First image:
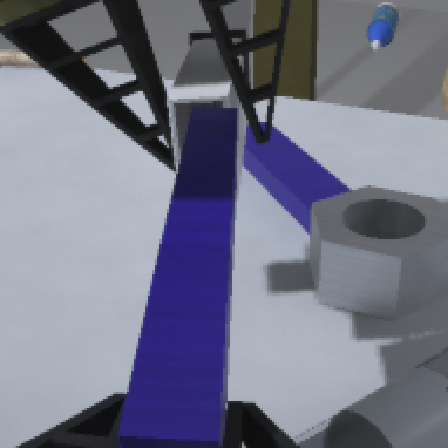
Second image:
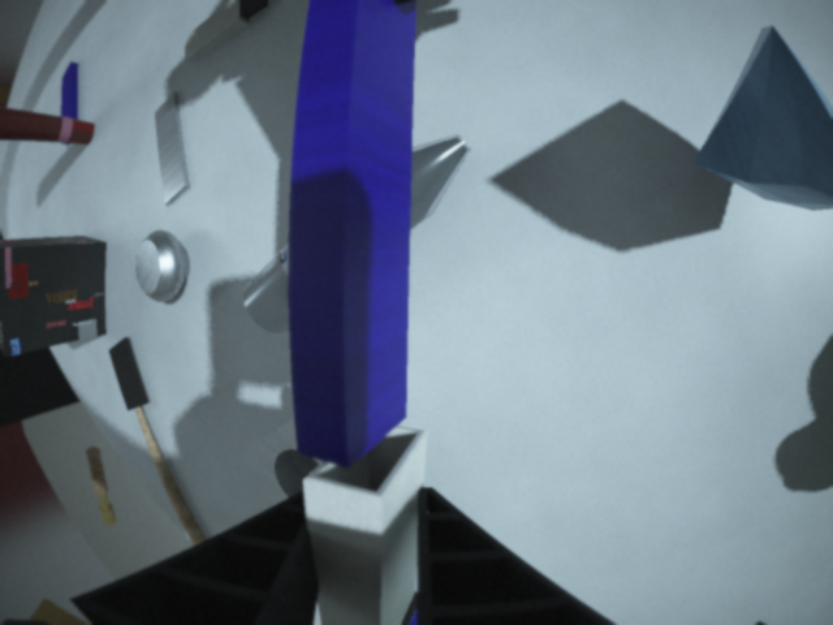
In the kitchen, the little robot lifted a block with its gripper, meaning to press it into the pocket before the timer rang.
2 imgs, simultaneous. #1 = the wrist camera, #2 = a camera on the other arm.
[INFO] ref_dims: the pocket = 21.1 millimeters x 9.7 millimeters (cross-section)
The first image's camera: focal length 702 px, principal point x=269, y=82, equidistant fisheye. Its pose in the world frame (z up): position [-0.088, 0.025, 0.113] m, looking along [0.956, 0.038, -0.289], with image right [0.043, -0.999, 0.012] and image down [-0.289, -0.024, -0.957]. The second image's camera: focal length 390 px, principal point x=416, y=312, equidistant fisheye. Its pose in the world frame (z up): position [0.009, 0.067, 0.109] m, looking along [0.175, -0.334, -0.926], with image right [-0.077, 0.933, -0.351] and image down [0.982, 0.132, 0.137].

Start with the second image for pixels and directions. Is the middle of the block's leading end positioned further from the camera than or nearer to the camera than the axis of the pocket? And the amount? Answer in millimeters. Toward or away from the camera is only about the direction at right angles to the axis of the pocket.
further, 1 mm

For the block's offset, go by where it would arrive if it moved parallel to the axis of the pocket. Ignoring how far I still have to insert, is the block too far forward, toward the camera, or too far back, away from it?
It's too far back.

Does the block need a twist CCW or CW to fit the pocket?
It needs a 5.8° twist CCW.

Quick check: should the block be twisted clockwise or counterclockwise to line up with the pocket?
counterclockwise

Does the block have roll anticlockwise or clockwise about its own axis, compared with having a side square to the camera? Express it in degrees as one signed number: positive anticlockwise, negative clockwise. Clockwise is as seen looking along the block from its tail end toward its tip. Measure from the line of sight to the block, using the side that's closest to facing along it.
-31.0

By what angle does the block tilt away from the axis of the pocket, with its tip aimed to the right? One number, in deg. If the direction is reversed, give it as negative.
1.7

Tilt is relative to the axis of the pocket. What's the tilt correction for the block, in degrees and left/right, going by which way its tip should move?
1.7° left

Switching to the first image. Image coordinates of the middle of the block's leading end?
x=214, y=154

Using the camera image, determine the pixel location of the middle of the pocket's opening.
x=203, y=151

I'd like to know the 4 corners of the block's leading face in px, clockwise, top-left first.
x=192, y=106, x=238, y=107, x=236, y=200, x=192, y=199

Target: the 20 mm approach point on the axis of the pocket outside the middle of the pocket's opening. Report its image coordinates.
x=191, y=196

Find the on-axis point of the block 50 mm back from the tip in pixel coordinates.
x=196, y=303

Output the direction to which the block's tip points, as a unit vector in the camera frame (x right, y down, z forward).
[-0.02, -0.30, 0.95]

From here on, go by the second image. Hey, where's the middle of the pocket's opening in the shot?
x=372, y=451

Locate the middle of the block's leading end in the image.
x=357, y=434

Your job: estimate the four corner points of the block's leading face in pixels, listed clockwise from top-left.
x=297, y=453, x=363, y=409, x=406, y=417, x=348, y=468

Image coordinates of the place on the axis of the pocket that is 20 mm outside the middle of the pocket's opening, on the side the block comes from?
x=375, y=332

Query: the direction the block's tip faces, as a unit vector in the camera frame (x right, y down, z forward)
[-0.02, 0.99, 0.14]

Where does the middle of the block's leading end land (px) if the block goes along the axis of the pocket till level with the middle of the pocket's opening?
x=357, y=449

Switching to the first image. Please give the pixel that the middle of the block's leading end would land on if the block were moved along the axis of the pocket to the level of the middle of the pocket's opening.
x=216, y=149

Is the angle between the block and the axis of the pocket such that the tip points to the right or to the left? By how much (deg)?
left, 1.9°

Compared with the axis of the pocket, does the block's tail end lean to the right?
yes
